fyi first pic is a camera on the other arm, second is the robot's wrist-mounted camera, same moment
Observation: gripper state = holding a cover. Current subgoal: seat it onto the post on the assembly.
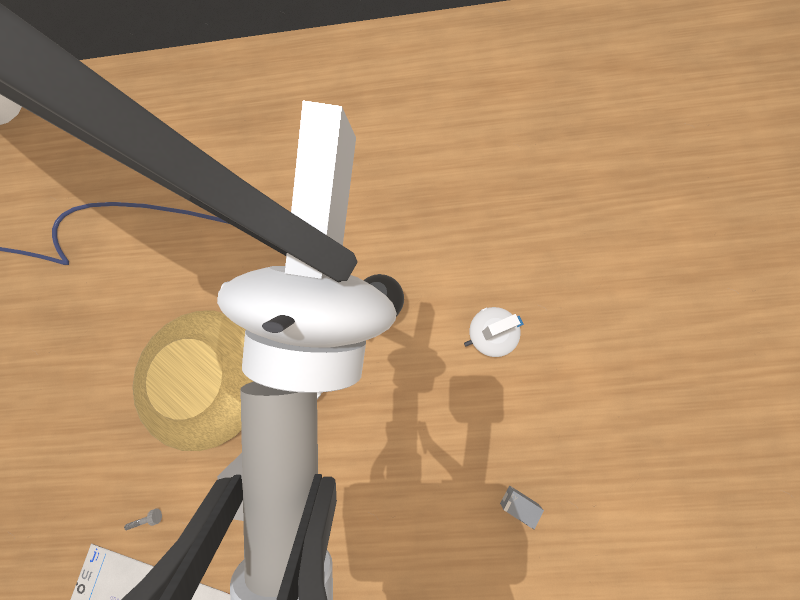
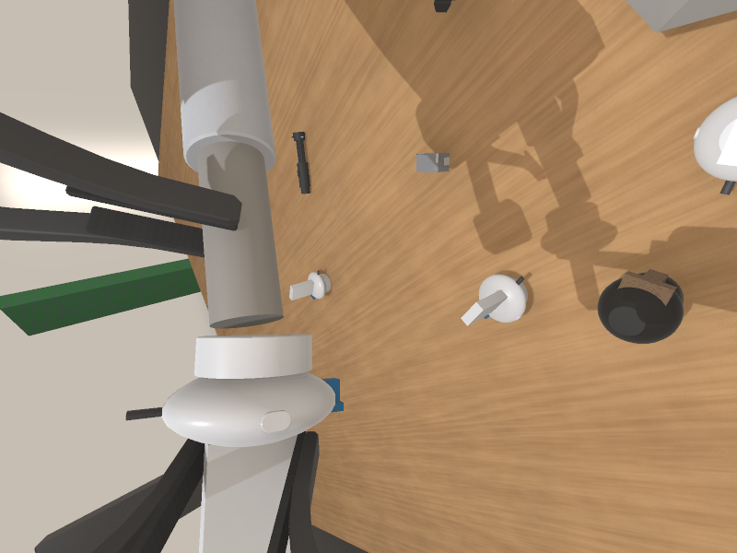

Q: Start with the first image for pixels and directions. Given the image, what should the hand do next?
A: Swing the cover's tail end 7° left and 8° away from the camera, pivoting on its leading end. Shift the cover 5.7 mm left and 1.4 mm toward the camera. Then push it straight on.
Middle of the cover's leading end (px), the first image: (304, 369)
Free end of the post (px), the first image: (279, 385)
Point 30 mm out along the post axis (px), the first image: (277, 260)
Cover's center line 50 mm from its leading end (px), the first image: (328, 162)
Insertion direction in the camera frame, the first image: [0.01, 1.00, 0.04]
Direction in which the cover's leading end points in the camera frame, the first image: [-0.15, 0.98, 0.14]
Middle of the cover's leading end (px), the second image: (256, 335)
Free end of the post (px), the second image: (247, 321)
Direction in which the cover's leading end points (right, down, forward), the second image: [-0.01, -0.99, 0.14]
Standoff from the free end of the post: 3.1 mm
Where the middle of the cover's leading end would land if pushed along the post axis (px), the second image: (255, 323)
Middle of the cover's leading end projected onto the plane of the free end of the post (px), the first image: (304, 382)
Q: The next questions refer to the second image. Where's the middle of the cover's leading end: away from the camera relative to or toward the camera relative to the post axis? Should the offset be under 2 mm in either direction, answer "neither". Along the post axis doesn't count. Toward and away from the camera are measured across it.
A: Away
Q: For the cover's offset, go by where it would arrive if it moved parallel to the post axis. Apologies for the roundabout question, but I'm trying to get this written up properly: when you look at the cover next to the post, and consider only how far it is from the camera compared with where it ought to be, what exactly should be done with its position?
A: Move it closer to the camera
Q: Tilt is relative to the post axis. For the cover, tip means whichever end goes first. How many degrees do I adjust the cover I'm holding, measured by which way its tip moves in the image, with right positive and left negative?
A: -7°
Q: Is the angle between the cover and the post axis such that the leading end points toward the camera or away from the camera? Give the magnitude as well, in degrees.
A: Toward, 7°
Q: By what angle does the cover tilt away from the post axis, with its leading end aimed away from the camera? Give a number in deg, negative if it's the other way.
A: -7
